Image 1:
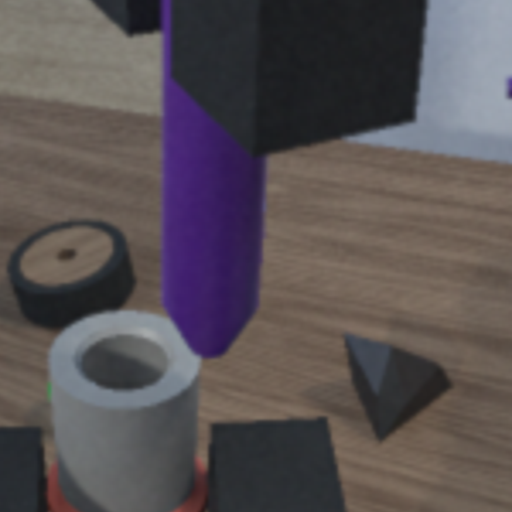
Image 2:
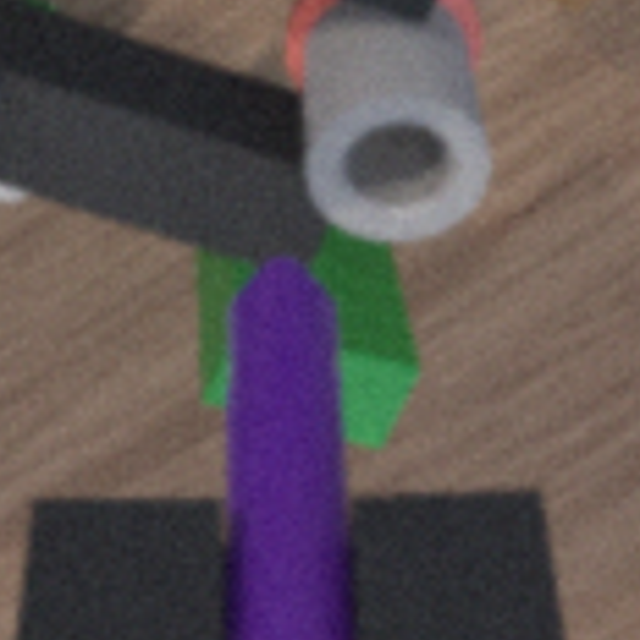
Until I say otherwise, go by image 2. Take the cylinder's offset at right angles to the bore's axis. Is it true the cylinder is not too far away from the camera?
No

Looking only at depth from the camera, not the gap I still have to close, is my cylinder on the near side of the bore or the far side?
It's on the far side.

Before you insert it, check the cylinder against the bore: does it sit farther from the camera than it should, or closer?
Farther

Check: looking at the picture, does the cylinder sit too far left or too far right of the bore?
Too far left

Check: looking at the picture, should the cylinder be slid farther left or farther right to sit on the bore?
Farther right

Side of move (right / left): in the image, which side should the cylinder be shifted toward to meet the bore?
Right
